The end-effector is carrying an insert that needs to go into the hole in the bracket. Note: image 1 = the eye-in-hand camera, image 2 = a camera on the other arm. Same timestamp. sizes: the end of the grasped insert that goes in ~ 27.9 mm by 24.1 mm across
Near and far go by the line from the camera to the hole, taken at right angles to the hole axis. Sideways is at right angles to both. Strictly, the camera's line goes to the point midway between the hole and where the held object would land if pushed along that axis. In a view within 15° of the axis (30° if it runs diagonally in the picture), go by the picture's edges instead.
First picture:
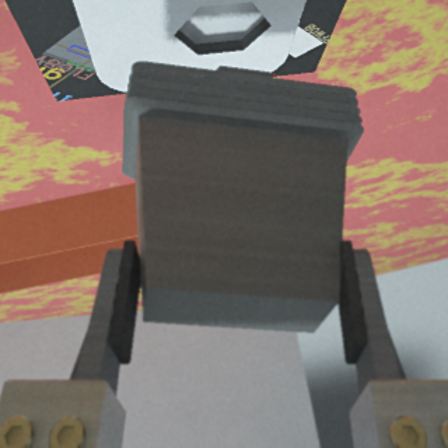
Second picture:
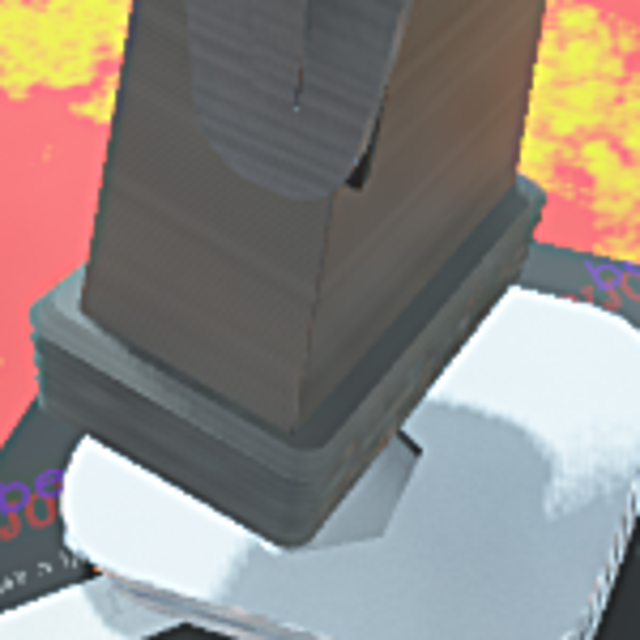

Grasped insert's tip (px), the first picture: (237, 97)
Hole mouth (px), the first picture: (223, 30)
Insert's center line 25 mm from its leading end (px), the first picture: (237, 170)
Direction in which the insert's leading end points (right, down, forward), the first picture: [0.00, -0.75, 0.67]
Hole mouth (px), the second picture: (318, 469)
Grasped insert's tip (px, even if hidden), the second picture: (301, 364)
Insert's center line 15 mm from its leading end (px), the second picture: (316, 276)
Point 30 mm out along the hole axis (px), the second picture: (263, 332)
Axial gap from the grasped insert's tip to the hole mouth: 25 mm
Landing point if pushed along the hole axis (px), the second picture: (342, 474)
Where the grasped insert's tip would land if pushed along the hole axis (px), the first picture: (223, 23)
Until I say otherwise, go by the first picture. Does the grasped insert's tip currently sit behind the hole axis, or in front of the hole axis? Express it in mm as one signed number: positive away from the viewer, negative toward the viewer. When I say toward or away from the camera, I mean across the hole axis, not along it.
-4
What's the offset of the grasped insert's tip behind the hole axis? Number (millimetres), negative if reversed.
-4
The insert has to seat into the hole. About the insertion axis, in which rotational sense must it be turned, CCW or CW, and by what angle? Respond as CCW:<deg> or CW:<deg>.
CCW:6.8
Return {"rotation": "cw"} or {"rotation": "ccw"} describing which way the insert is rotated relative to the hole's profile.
{"rotation": "cw"}
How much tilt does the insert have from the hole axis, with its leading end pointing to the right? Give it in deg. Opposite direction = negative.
8.0
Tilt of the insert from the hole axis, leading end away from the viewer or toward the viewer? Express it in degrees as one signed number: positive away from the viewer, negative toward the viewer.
18.4
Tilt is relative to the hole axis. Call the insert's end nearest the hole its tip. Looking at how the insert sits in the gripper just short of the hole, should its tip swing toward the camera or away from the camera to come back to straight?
Its tip should swing 18.4° toward the camera.
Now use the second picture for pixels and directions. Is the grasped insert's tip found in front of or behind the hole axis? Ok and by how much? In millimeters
In front, 2 mm
